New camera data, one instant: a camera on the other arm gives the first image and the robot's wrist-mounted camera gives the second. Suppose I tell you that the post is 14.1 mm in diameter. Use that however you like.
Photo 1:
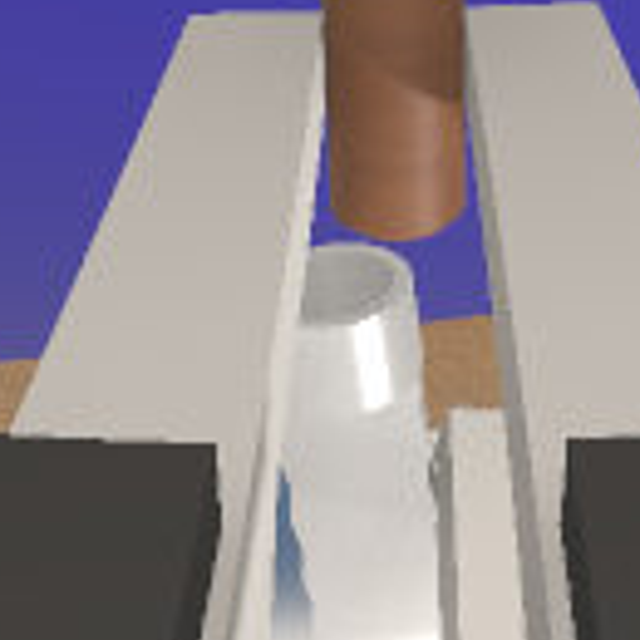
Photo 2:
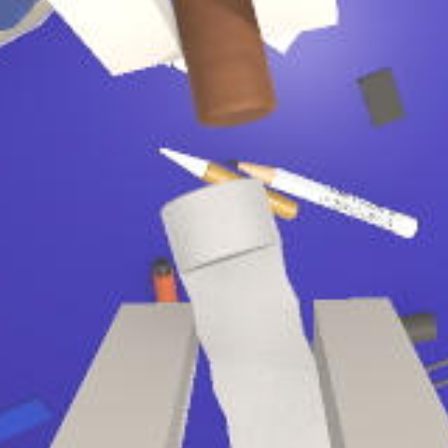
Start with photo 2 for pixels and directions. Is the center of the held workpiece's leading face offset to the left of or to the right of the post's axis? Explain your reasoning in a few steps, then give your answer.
Leading end at (211, 196), post at (238, 118)
Gap along the axis ≈ 11.7 mm
Pushed straight on, it lands at (197, 131)
Its miss has a component of 42.3 px to the left
Scale that way ≈ 5.76 px/mm
Offset = 42.3 / 5.76 = 7.3 mm
=> left
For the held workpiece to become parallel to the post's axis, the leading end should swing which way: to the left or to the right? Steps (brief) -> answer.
Leading end at (211, 196)
30 mm back along its center line: (262, 362)
If it were straight, that would be at (244, 365)
The difference has a component of 18.4 px to the right
At about 5.82 px/mm, that's 18.4 / 5.82 = 3.2 mm
Its back end leans asin(3.2 / 30) = 6° that way, so its leading end points to the left
=> right
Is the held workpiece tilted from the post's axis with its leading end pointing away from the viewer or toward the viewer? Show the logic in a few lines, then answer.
If it were straight, the held workpiece would be seen about 84° from end-on
It's seen about 79° from end-on
Its back end leans 84 - 79 = 5° toward the viewer, so its leading end points away from the viewer
=> away
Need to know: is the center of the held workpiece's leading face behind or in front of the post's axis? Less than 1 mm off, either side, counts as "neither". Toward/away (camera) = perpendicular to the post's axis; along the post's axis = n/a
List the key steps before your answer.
Photo 2: leading end at (211, 196), post at (238, 118)
Photo 1: leading end at (329, 283), post at (397, 209)
Let g be the gap along the axis, d the offset away from photo 2's camera, and s the offset to the right in photo 2
s ≈ -7.3 mm
In photo 2 it looks 12.2 mm out along the axis: 0.98 g + 0.2 d + 0.01 s = 12.2
In photo 1 it looks 8.2 mm out along the axis: 0.84 g - 0.53 d - 0.05 s = 8.2
Solving: g = 11.7 mm, d = 3.8 mm
=> behind
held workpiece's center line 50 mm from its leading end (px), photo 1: (380, 600)
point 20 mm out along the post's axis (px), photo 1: (398, 358)
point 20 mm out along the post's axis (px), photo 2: (262, 233)
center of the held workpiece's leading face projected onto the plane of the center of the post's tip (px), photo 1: (325, 195)
